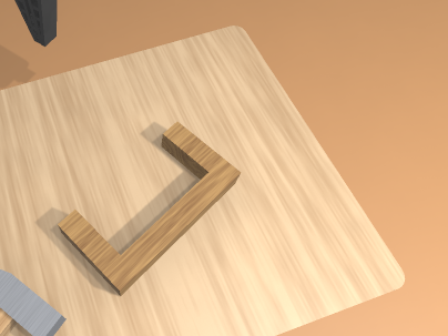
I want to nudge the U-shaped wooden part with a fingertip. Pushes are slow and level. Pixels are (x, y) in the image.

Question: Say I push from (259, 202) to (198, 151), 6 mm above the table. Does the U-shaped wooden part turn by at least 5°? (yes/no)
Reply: yes
